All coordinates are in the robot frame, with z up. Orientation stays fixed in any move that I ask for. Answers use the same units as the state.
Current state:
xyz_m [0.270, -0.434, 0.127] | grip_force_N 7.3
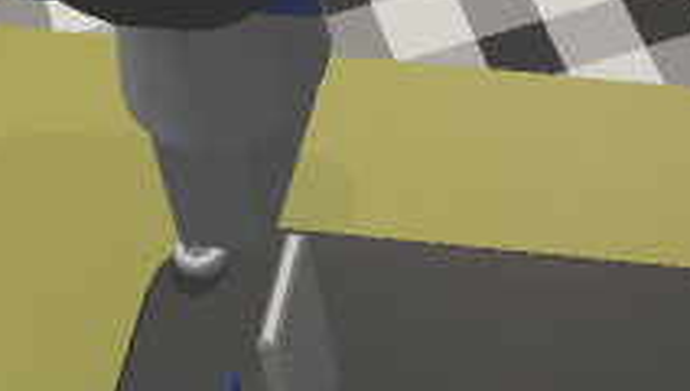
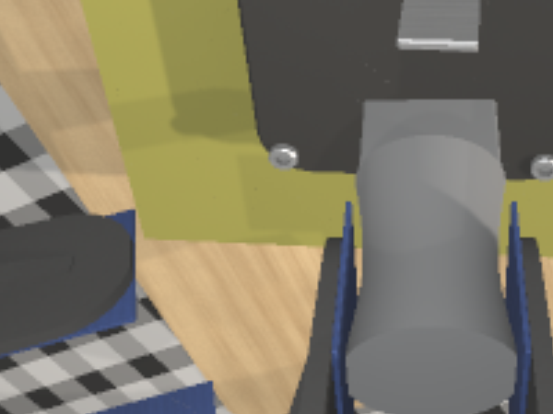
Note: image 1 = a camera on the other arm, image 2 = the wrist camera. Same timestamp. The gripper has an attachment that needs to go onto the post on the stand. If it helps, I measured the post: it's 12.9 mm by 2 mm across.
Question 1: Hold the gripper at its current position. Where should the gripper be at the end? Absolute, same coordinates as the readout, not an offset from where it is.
[0.270, -0.434, 0.127]

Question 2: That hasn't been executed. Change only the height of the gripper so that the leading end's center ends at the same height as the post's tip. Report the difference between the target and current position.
[0.000, 0.000, -0.019]
